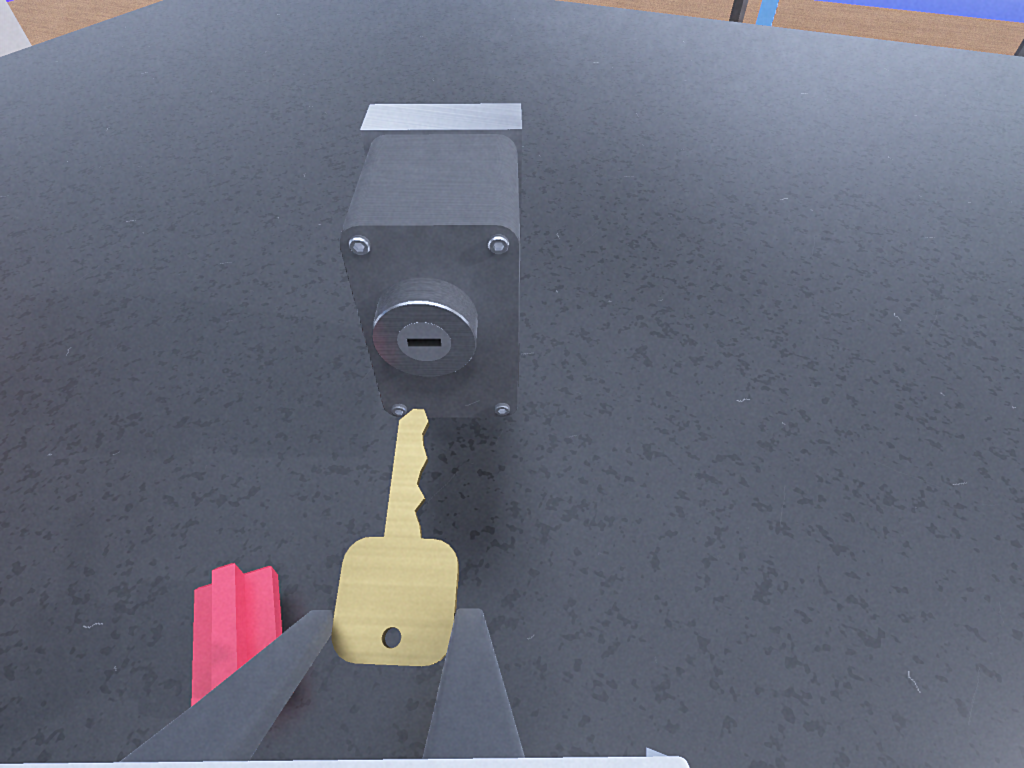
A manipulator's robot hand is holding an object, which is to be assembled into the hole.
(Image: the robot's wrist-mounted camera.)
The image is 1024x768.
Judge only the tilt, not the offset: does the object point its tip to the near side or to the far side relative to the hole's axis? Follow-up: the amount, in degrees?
Near side, 17°

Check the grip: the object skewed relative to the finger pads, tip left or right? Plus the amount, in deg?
Right, 3°
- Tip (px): (419, 411)
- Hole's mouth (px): (424, 342)
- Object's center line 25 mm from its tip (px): (407, 514)
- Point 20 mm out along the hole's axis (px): (416, 398)
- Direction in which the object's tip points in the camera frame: [0.04, -0.91, 0.42]
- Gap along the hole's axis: 24.0 mm
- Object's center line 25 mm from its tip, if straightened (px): (407, 502)
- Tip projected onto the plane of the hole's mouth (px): (428, 342)
